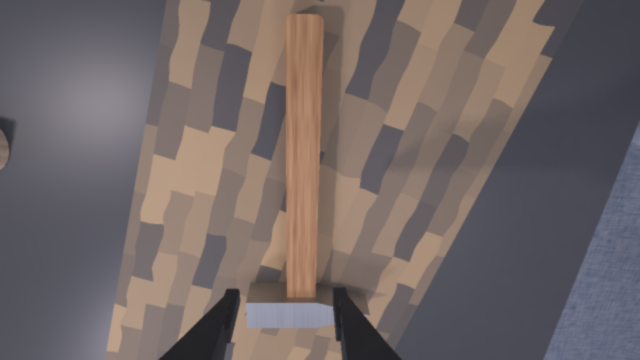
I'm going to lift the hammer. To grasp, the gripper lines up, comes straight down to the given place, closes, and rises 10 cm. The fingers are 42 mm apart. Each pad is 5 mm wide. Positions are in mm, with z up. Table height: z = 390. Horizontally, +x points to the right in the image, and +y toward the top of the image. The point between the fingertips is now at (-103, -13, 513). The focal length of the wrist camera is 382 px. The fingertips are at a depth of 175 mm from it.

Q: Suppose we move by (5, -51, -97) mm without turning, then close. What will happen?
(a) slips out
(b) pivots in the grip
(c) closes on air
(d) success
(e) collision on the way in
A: c

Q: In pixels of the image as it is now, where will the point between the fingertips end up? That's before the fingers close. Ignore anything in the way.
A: (301, 264)

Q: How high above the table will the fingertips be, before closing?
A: 26 mm

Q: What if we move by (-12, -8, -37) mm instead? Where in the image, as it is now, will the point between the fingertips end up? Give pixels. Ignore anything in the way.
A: (268, 261)

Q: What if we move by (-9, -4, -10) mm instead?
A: (269, 288)
